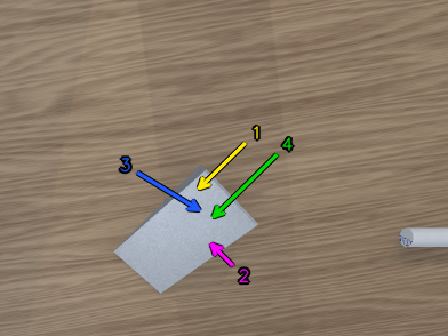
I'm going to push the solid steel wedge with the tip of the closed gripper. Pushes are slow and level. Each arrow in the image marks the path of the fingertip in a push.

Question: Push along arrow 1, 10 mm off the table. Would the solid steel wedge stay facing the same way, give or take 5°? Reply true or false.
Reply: false
